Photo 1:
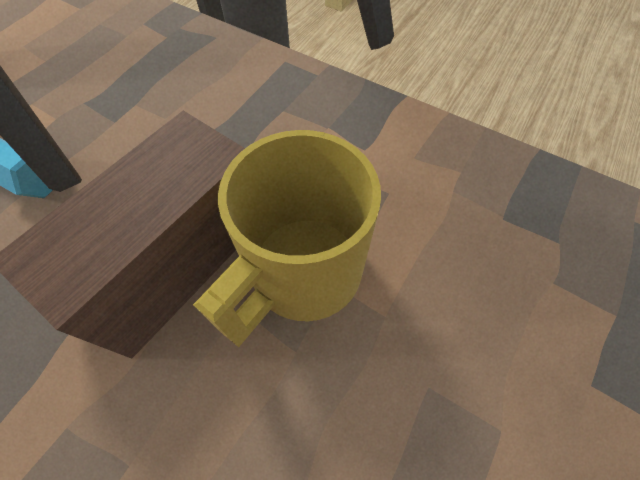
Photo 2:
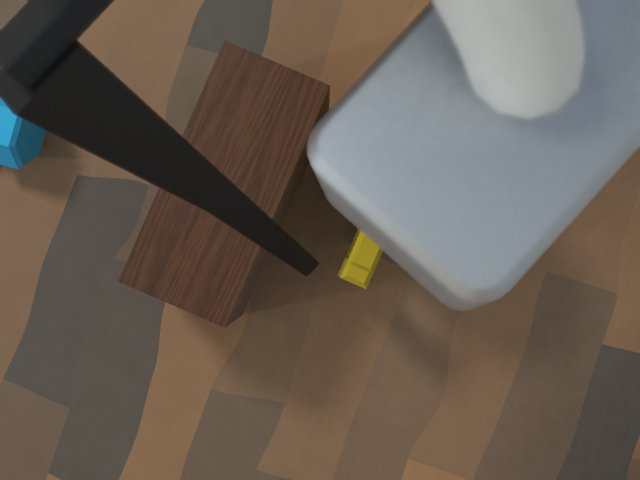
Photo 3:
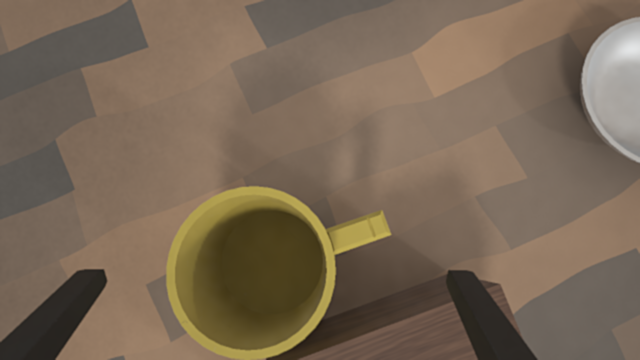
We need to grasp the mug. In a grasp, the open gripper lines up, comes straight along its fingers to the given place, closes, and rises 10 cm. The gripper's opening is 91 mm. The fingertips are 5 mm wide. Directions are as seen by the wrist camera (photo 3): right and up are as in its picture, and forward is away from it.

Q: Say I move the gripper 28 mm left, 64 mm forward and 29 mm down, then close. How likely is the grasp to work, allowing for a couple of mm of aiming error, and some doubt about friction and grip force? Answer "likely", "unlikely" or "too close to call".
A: too close to call
